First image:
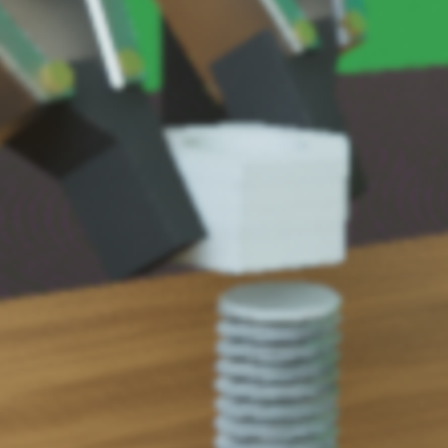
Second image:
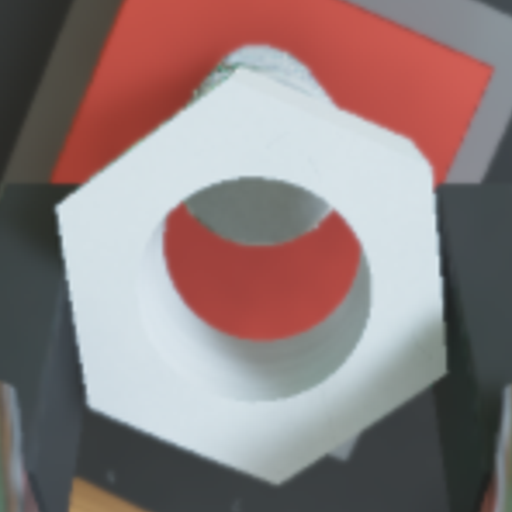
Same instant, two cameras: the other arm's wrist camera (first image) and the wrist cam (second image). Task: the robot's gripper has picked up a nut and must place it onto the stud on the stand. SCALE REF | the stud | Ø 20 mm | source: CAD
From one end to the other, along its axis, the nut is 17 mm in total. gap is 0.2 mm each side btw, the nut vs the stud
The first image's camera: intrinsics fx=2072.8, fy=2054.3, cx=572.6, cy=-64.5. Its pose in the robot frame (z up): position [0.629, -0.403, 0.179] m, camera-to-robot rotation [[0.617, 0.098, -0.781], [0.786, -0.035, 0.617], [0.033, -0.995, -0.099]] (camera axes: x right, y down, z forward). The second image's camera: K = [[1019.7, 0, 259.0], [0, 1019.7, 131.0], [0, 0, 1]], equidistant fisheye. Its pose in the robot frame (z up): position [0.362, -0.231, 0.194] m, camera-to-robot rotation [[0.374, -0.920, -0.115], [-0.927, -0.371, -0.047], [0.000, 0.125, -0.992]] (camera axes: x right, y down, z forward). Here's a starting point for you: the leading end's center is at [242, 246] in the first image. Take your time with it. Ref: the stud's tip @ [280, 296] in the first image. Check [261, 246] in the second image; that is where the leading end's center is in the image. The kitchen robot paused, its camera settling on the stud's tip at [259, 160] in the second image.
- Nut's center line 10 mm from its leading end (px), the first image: [244, 186]
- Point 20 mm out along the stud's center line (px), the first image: [282, 174]
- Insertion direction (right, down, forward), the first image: [-0.03, 0.99, 0.10]
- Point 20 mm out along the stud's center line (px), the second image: [259, 195]
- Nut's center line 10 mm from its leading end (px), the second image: [257, 272]
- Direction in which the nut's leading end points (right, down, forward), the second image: [0.04, -0.12, 0.99]
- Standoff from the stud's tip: 7 mm
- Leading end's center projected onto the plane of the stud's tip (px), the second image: [261, 231]
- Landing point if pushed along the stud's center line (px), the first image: [241, 288]

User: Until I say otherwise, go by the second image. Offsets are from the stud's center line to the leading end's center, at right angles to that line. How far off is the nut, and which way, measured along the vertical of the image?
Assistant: 8 mm toward the bottom

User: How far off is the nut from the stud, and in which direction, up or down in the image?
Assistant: 8 mm down

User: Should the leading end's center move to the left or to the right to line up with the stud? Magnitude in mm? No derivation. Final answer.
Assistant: 0 mm

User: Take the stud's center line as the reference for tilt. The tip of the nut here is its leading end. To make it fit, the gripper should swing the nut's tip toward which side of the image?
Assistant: Left

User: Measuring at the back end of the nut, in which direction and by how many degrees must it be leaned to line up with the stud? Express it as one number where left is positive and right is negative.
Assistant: -2°

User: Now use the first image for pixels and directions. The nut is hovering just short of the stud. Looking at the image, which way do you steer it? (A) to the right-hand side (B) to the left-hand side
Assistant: A

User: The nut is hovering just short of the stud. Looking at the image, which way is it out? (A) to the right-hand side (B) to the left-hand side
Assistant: B
